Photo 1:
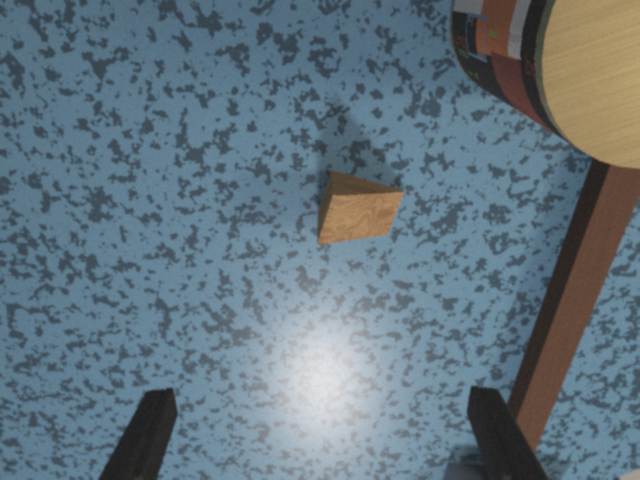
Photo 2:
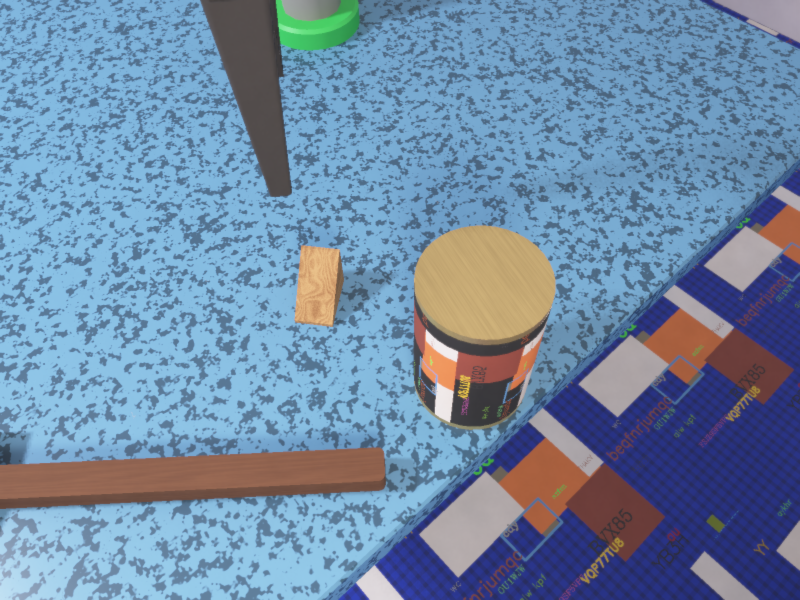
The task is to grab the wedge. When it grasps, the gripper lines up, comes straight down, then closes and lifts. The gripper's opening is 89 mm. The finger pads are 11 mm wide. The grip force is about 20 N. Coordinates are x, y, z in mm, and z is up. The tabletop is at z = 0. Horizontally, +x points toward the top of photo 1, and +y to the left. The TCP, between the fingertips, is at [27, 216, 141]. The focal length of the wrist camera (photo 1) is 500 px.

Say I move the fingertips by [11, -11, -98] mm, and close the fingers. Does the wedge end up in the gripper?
No.

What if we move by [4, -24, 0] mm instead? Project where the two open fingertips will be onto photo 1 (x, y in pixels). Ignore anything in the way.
[253, 390] and [548, 389]

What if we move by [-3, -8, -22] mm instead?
[216, 360] and [473, 358]

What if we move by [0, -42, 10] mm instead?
[314, 425] and [624, 424]

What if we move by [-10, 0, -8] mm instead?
[186, 404] and [457, 403]

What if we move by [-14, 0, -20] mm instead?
[195, 388] and [448, 387]

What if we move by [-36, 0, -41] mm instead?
[213, 390] and [429, 389]

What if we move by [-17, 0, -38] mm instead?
[206, 361] and [435, 359]
